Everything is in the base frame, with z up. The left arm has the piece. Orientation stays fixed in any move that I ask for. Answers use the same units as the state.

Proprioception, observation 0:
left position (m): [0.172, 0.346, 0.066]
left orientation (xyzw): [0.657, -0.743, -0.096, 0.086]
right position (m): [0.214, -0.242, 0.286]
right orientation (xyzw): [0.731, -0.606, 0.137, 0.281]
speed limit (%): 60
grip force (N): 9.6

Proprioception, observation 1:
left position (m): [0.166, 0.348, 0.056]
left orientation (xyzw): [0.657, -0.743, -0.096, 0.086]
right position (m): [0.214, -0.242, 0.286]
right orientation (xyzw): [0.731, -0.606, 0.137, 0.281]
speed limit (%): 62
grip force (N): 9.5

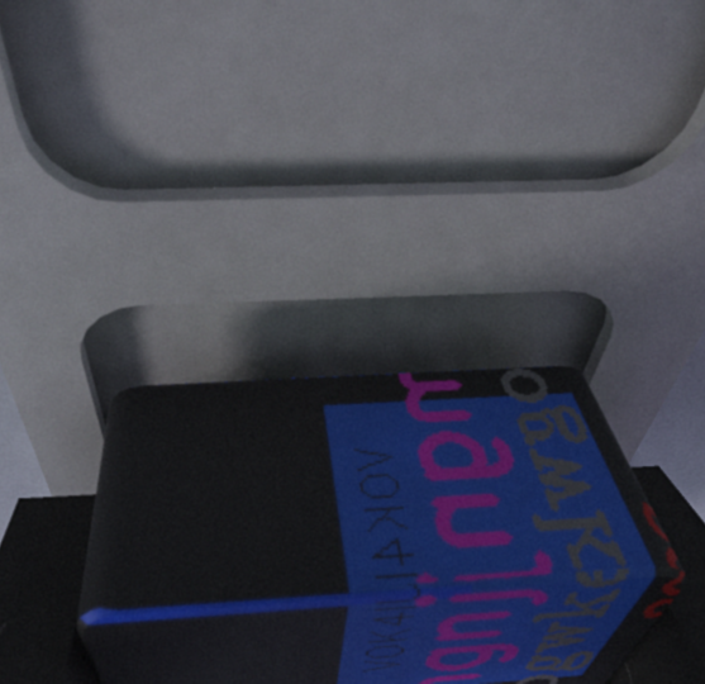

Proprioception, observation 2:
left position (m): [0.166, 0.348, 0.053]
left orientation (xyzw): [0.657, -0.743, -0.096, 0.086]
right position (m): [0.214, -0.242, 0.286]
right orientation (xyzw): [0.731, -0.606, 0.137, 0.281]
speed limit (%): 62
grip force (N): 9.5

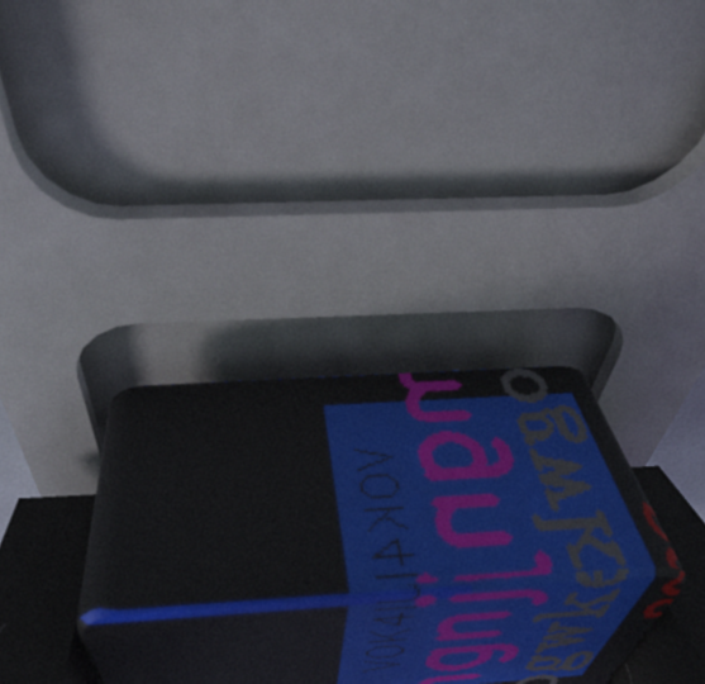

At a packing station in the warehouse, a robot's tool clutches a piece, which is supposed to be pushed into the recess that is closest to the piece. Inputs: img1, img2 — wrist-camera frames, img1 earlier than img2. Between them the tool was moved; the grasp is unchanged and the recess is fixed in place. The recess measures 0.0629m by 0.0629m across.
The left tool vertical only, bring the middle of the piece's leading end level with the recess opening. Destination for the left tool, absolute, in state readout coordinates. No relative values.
[0.166, 0.348, 0.051]

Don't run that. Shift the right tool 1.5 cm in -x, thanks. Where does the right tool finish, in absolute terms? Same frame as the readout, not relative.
[0.199, -0.242, 0.286]
